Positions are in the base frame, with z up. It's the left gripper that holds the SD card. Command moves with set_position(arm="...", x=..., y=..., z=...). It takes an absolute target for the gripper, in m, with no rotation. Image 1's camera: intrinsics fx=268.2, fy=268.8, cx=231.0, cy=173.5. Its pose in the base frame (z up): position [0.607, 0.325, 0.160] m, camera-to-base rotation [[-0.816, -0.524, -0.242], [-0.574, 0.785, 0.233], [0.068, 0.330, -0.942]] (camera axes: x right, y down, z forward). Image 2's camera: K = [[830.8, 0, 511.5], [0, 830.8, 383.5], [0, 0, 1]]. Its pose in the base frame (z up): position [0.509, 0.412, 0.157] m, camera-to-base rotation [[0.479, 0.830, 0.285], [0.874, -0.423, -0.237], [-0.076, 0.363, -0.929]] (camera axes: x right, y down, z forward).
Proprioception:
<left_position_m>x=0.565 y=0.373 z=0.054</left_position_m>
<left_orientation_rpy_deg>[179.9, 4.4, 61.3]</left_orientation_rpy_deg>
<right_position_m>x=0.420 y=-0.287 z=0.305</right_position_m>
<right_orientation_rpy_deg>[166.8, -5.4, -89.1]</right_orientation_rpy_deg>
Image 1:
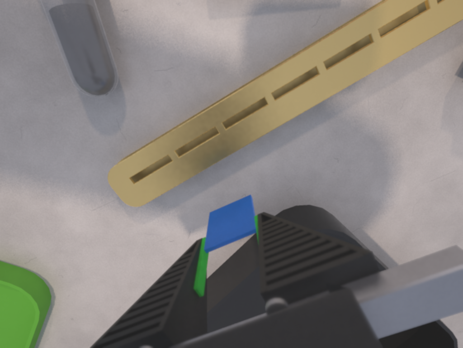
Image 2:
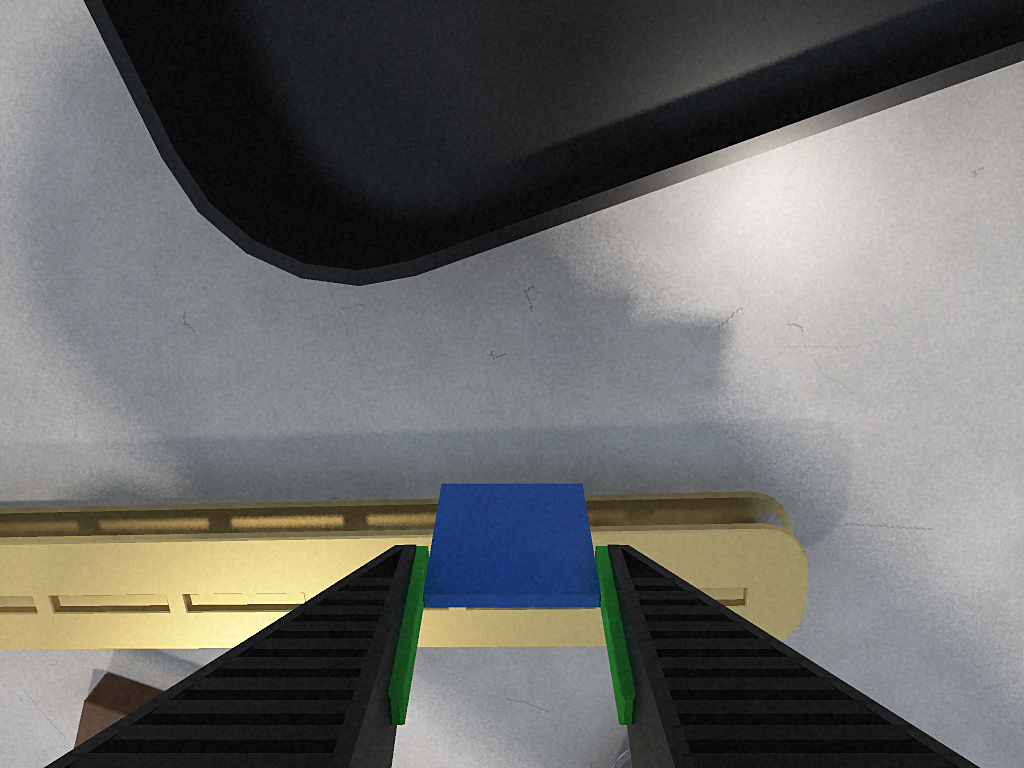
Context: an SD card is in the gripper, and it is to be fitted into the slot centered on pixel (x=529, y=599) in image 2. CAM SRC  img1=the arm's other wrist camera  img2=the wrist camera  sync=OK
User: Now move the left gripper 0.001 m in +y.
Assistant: set_position(arm="left", x=0.565, y=0.374, z=0.054)
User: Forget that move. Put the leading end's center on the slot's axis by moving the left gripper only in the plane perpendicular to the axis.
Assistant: set_position(arm="left", x=0.597, y=0.358, z=0.054)
